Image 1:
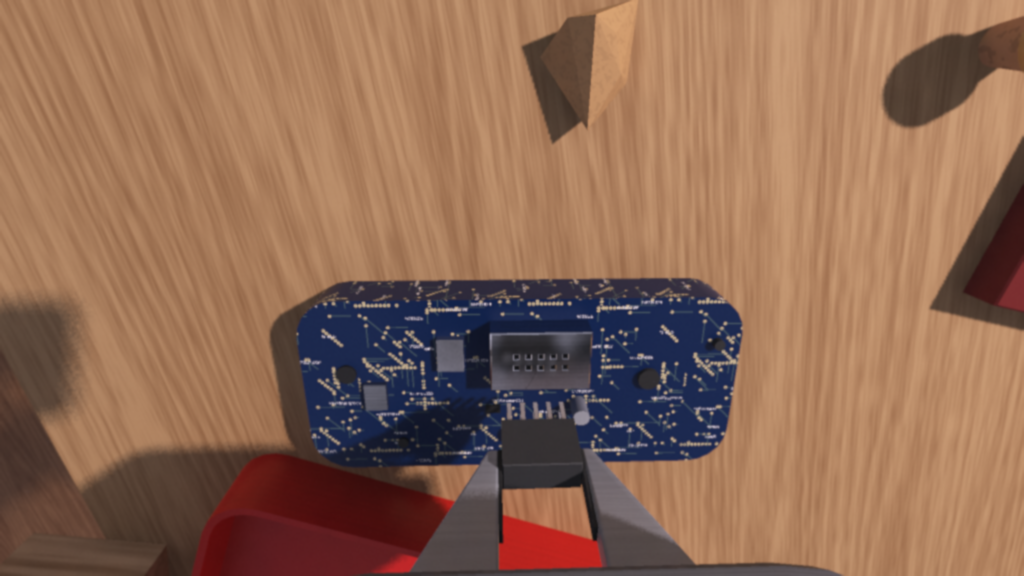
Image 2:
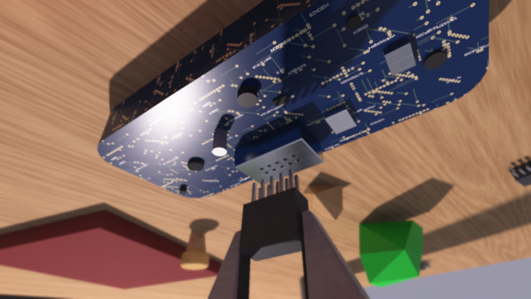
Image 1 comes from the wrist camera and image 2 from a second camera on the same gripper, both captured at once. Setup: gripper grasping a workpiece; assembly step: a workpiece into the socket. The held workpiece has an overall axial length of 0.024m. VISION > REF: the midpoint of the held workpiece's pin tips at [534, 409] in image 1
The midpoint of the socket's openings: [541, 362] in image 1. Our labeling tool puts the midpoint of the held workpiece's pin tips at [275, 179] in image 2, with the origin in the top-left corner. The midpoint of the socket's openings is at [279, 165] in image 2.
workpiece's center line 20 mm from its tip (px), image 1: [541, 465]
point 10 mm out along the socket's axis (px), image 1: [544, 380]
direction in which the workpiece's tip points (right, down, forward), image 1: [-0.04, -0.46, 0.89]
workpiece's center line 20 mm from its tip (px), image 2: [274, 238]
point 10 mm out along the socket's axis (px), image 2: [281, 189]
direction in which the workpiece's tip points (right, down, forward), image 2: [0.02, -0.74, 0.67]
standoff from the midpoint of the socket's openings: 10.7 mm
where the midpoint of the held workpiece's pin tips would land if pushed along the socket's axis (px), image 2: [272, 152]
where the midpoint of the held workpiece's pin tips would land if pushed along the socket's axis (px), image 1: [532, 388]
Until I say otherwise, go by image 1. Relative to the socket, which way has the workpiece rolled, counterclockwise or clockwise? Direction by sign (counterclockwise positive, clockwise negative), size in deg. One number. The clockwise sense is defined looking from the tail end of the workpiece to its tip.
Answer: 0
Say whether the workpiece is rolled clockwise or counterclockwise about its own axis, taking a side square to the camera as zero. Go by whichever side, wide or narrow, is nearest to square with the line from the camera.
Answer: clockwise
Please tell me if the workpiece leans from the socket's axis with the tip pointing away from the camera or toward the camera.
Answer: toward
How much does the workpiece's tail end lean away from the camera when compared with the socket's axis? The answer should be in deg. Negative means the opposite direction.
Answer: +7
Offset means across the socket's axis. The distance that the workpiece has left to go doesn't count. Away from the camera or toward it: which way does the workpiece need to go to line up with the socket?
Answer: toward
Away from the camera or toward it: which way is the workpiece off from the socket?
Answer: away
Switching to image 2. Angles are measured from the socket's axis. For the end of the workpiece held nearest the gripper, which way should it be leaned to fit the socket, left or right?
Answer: right
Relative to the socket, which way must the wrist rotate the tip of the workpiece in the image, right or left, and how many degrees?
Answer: Left, 4 degrees
